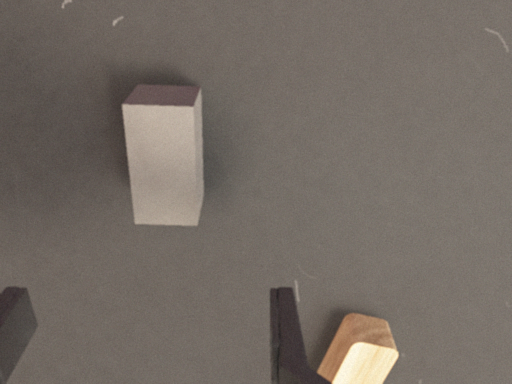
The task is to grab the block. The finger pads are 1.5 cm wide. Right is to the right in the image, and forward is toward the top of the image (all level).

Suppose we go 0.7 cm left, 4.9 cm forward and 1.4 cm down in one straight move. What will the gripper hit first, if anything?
Nothing
